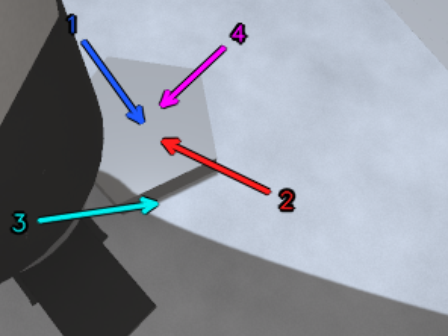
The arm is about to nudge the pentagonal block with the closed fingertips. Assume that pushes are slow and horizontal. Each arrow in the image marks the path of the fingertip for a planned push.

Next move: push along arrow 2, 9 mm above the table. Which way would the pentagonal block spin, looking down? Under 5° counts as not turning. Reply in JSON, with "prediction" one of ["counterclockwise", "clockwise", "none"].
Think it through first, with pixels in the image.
The push goes from (267, 191) to (164, 141).
In the image, it goes mostly left.
The center of mass is at (140, 128).
The push's line passes through the center of mass.
Pushing left, through the center of mass, slides it with almost no turn.
Answer: {"prediction": "none"}
